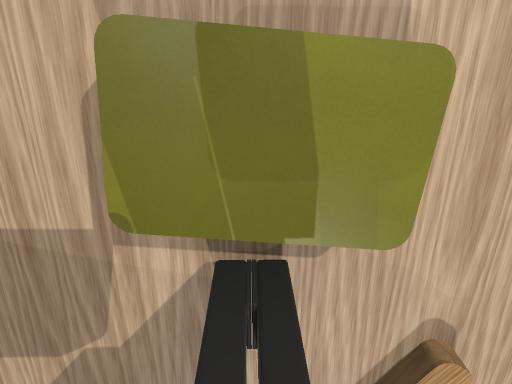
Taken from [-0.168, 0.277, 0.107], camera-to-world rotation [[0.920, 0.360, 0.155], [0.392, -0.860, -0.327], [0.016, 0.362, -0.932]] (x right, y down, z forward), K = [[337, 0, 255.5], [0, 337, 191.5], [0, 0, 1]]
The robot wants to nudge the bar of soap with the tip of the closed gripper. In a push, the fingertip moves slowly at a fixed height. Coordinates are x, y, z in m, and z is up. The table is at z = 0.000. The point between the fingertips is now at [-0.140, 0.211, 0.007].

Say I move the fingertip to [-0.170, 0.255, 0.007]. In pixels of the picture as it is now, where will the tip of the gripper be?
[218, 131]

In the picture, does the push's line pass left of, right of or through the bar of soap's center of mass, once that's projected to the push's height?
Left of it

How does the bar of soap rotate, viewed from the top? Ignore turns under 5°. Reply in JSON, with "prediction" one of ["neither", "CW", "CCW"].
{"prediction": "CW"}
